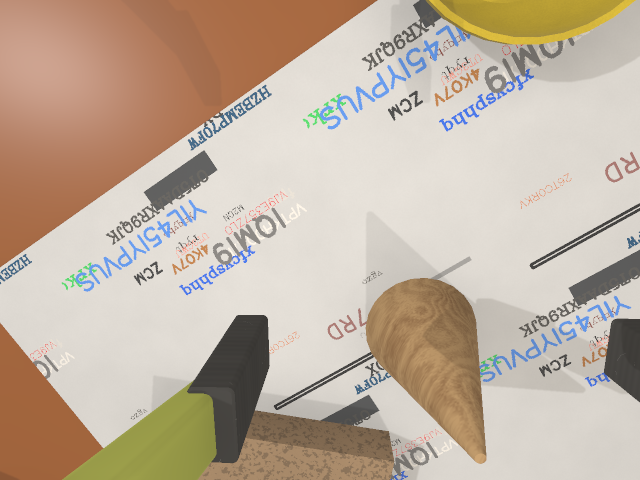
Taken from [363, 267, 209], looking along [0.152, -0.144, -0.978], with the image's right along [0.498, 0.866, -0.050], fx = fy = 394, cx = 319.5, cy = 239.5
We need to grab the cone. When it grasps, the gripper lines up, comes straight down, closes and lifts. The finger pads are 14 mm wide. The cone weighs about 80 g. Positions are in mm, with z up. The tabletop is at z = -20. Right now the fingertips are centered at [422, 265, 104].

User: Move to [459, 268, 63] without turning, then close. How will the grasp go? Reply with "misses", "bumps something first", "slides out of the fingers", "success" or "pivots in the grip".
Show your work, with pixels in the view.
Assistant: Open fingertips: [342, 366] and [583, 370]
Their height above the table: 83 mm
Way in: clear.
Between the pads: nothing. They close 6 mm to the side of it.
Answer: misses
